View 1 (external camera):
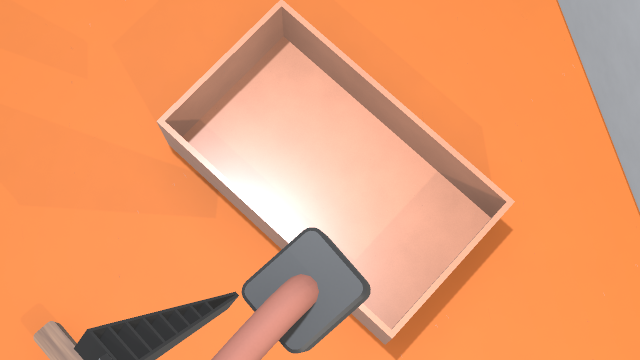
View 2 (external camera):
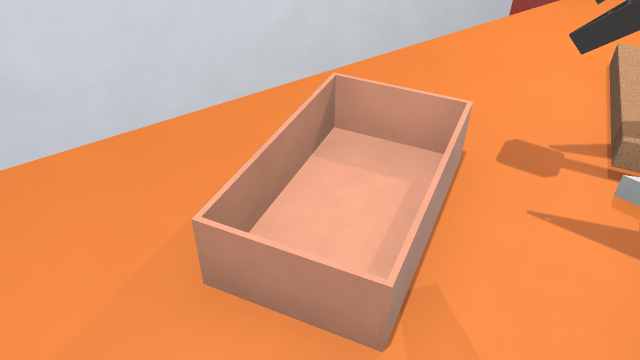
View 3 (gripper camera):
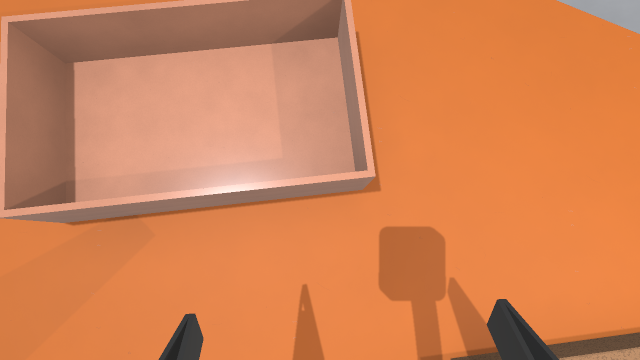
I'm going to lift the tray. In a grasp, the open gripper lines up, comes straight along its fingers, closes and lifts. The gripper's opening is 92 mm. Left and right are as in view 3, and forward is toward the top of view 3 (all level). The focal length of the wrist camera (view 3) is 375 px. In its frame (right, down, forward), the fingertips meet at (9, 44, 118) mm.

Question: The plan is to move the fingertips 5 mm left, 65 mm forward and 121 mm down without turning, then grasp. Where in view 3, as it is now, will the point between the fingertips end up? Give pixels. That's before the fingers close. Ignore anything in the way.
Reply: (321, 178)

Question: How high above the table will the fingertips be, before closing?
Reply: 24 mm

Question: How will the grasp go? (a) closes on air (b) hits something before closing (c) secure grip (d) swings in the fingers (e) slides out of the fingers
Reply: b

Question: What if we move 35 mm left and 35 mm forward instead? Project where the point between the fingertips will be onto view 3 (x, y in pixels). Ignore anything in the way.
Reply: (237, 208)

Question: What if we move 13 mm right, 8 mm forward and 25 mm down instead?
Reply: (375, 282)

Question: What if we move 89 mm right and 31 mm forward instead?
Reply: (612, 218)

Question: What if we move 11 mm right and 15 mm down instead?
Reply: (374, 310)
